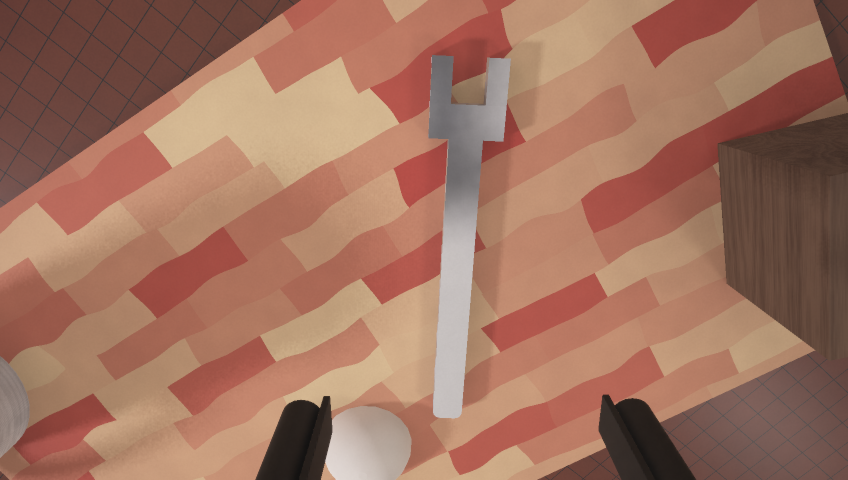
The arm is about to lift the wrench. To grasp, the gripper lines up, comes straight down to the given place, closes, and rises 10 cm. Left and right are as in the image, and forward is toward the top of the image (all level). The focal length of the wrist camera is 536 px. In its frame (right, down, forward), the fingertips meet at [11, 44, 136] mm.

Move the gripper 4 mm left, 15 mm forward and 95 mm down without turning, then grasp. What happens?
It's held firmly, and lifts cleanly.
